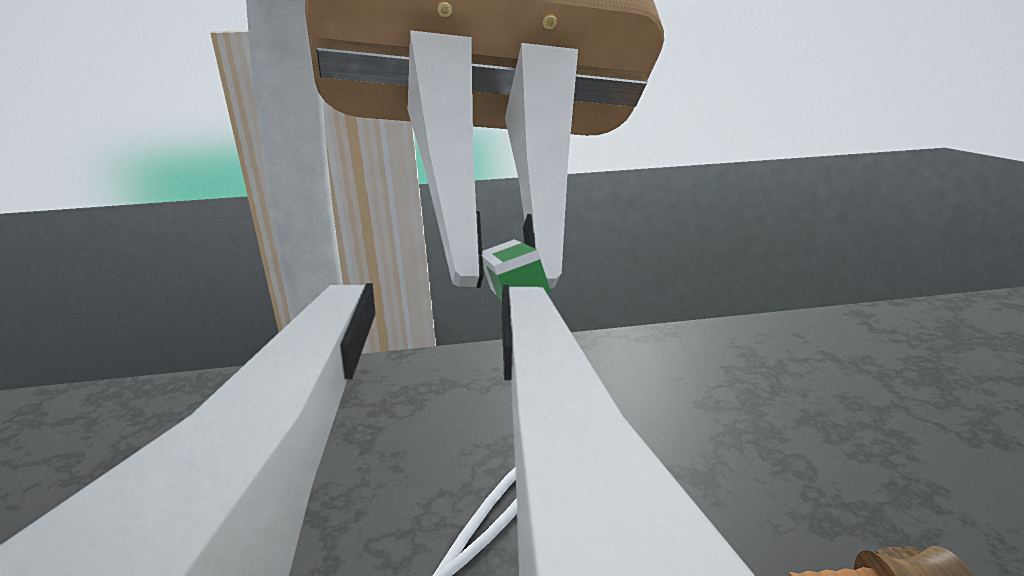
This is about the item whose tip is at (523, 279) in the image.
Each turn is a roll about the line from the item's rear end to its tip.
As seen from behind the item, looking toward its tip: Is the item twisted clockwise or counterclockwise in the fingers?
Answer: clockwise
